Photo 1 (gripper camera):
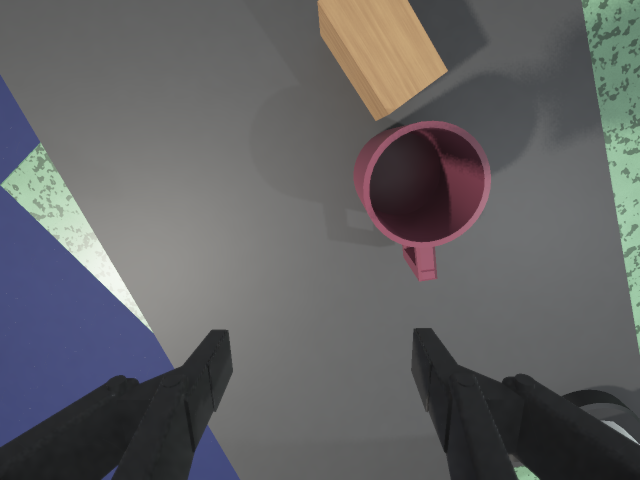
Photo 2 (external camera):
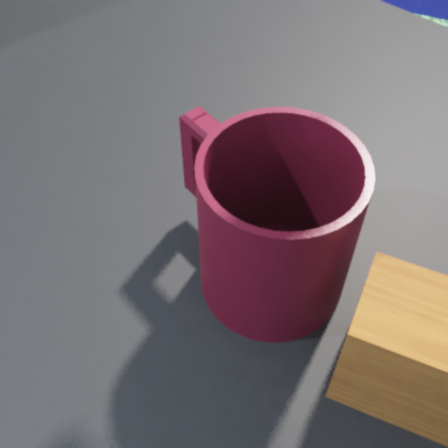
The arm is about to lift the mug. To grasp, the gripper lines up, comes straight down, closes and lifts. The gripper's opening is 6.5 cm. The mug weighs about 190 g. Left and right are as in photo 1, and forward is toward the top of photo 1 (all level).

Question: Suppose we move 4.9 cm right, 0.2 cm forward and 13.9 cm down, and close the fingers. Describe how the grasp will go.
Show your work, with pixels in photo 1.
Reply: Open fingertips: (347, 240) and (434, 238)
Their height above the table: 3.3 cm
Way in: clear.
The fingers overlap it by 4.5 cm from their tips.
Width at the pads: 1.1 cm
Once gripped, the pads press on it head-on.
Weight: about 190 g
Center of mass: (408, 187), 3.9 cm horizontally from the middle of where it's gripped
The pads can hold that.
Answer: It's held firmly, and lifts cleanly.

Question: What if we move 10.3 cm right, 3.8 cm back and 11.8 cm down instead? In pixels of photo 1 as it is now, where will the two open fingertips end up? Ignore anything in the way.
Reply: (423, 302) and (514, 301)
